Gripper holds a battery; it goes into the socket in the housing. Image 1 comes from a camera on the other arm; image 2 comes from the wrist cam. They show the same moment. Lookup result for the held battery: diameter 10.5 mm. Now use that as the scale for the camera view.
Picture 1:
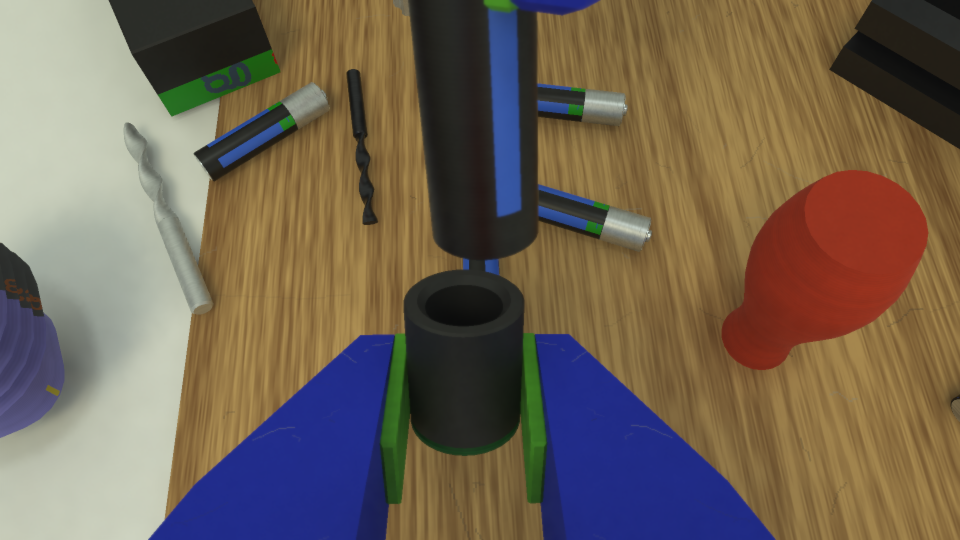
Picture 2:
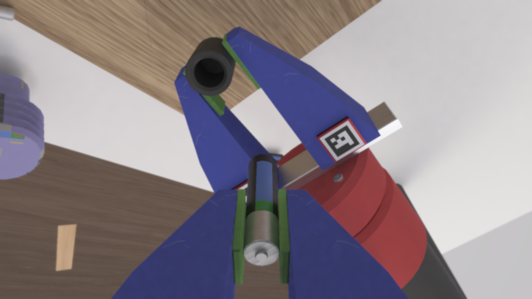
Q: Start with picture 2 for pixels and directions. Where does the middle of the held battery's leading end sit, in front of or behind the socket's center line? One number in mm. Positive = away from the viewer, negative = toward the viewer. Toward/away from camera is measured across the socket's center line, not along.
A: 21

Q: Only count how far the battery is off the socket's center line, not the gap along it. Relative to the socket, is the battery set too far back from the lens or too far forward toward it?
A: Too far back from the lens, 21 mm.

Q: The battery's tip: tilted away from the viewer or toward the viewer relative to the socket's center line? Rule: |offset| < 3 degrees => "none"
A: toward

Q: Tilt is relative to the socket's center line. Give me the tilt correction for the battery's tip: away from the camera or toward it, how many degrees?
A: Away from the camera, 5.0°

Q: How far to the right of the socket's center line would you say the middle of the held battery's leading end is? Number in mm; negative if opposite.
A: 27
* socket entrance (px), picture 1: [464, 299]
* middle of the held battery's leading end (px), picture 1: [485, 233]
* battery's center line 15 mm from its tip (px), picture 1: [477, 87]
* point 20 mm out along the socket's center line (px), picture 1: [462, 185]
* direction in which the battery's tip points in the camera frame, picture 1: [0.05, 0.82, 0.57]
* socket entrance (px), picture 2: [208, 73]
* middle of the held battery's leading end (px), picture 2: [262, 165]
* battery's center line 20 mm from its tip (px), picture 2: [262, 199]
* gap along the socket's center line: 30 mm
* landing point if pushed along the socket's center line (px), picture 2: [263, 131]
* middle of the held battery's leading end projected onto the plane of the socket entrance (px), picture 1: [484, 454]
